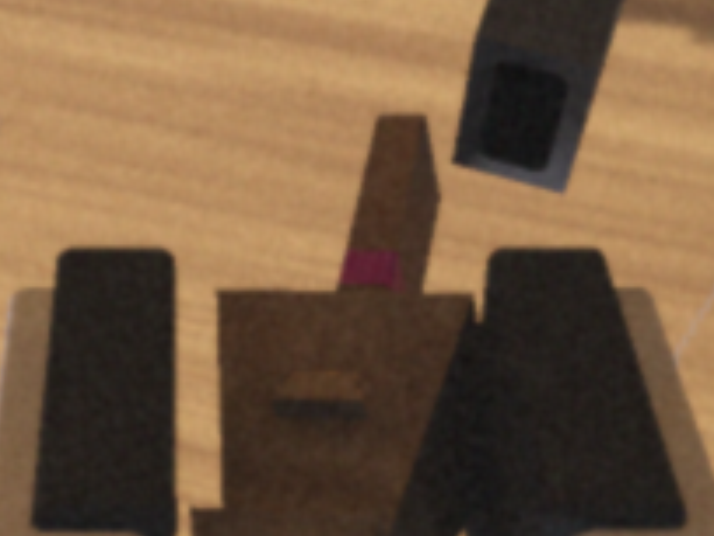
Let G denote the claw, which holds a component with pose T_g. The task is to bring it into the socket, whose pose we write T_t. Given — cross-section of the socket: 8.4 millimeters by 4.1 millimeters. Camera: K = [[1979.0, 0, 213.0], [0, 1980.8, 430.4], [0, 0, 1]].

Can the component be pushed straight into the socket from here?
No. Tilt the component's tail end 5.9 degrees left and 5.6 degrees to the far side, pivoting on its leading end. Roll it 14.7 degrees clockwise, as seen from its tail end. Move the component 5.5 mm right and 5.9 mm to the near side. Then push it straight in.
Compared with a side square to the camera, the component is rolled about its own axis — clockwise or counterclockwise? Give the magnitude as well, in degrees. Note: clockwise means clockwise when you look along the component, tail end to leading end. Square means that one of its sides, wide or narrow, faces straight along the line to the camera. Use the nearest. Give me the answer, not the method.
16.5 degrees counterclockwise
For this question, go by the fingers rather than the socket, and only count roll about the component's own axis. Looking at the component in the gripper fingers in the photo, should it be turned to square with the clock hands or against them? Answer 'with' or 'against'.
with
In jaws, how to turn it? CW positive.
+13.0°
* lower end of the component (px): (409, 155)
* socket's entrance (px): (521, 118)
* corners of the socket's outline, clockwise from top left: (496, 60), (567, 78), (544, 172), (477, 154)
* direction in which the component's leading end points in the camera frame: [0.21, -0.79, 0.58]
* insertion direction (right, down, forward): [0.32, -0.81, 0.49]
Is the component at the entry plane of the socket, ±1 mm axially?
yes
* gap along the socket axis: 0.5 mm
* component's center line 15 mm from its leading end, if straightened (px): (338, 351)
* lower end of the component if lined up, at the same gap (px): (519, 124)
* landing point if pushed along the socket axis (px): (412, 149)
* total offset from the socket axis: 8.0 mm
